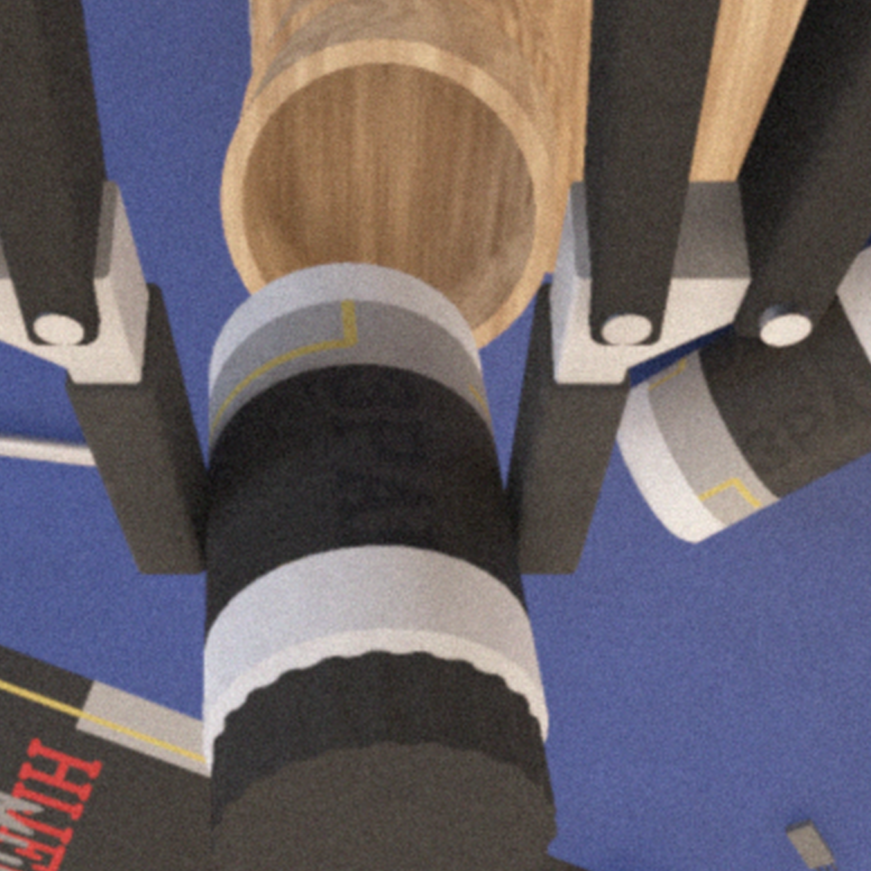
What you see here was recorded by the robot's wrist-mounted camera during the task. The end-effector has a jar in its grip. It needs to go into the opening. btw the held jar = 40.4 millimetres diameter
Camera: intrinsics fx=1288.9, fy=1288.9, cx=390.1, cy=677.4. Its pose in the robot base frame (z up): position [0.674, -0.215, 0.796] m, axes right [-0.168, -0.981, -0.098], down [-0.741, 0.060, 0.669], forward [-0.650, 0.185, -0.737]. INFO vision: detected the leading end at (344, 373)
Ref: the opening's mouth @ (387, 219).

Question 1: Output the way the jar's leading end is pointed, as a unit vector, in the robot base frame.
[0.18, 0.14, -0.97]
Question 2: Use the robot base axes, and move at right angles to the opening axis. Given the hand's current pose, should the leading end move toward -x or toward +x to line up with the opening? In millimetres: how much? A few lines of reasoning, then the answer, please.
Move to the right ≈ 0.7 mm, along [-0.40, -0.92, 0.00]
Move away from the viewer ≈ -10.0 mm, along [-0.92, 0.40, 0.00]
x: 0.7 × -0.4 + -10.0 × -0.92 = 8.9 mm
Answer: +x, 8.9 mm
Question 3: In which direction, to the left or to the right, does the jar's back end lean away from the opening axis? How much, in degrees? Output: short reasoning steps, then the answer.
Leading end at (344, 373)
50 mm back along its center line: (366, 621)
If it were straight, that would be at (294, 575)
The difference has a component of 82.0 px to the right
At about 8.05 px/mm, that's 82.0 / 8.05 = 10.2 mm
Its back end leans asin(10.2 / 50) = 12° that way, so its leading end points to the left
Answer: Right, 12°
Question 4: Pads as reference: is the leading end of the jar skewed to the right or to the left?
Left
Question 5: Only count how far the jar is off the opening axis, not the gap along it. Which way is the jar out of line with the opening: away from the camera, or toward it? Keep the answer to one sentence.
It is out of line away from the camera.
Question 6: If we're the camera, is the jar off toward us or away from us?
away from us
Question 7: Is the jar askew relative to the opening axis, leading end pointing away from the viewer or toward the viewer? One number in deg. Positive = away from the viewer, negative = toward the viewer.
-6
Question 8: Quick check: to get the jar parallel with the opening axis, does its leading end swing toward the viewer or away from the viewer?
Away
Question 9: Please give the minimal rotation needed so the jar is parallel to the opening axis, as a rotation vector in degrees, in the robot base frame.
[-8, 10, 0]
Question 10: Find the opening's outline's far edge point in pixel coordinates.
(355, 348)
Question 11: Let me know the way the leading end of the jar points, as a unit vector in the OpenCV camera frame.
[-0.08, -0.78, 0.63]
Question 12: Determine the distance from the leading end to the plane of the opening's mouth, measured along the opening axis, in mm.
34.2 mm
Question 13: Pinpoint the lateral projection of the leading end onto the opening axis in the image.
(363, 315)
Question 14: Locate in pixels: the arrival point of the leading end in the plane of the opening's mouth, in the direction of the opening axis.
(369, 273)
